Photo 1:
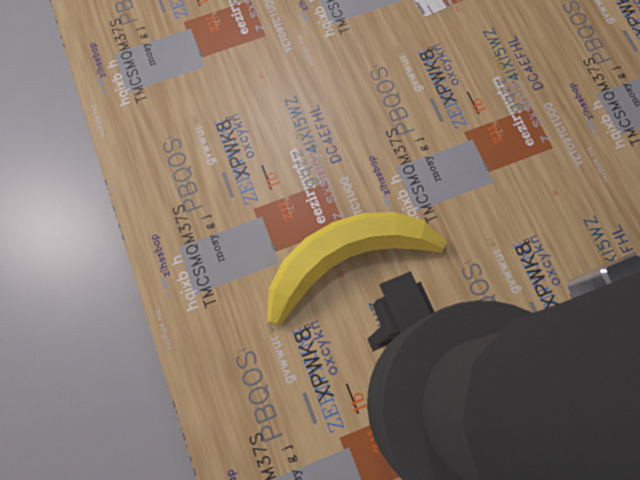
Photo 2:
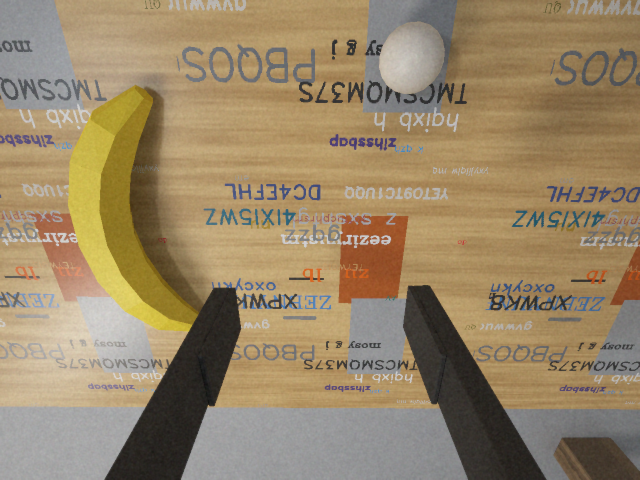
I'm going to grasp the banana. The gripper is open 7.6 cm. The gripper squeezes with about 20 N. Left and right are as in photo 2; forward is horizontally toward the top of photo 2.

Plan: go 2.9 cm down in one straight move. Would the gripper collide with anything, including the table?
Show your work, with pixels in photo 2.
Path of the gripper's tip: [321, 307] to [321, 275]
Height above the table: 8.0 cm to 5.1 cm
Nothing is in the way.
Answer: No.
